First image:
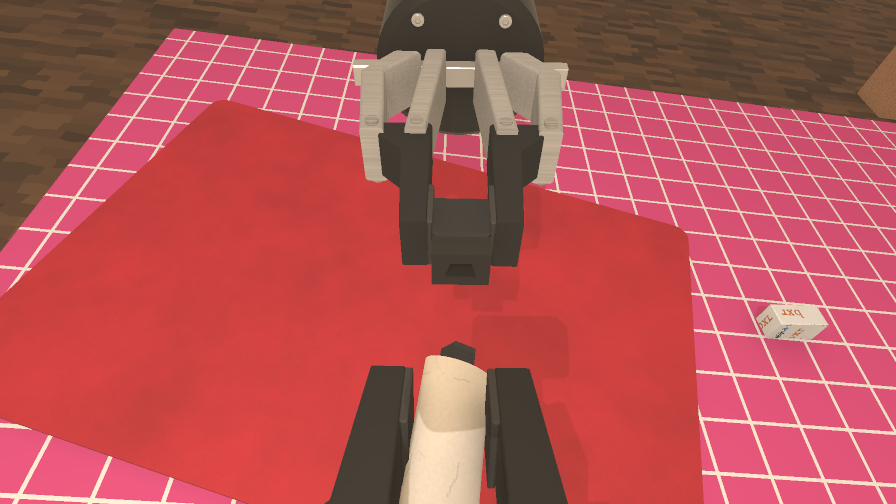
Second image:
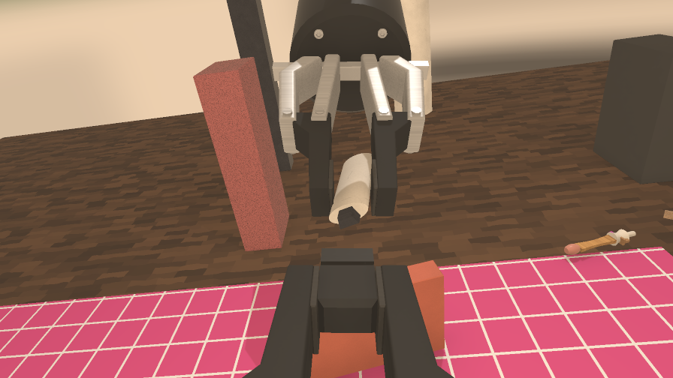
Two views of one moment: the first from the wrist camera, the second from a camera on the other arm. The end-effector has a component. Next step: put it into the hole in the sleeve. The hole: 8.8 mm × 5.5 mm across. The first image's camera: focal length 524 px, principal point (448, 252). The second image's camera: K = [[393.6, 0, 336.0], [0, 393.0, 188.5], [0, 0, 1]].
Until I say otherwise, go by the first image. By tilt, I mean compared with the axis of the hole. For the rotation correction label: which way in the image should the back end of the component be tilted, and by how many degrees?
Right, 6.8°
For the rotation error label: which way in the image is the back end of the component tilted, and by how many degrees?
Left, 6.8°
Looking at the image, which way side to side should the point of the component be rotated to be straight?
Left
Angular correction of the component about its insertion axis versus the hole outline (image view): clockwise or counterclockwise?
counterclockwise
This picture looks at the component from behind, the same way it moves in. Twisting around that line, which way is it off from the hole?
Clockwise.
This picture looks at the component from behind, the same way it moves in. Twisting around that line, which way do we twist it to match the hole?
Counterclockwise.
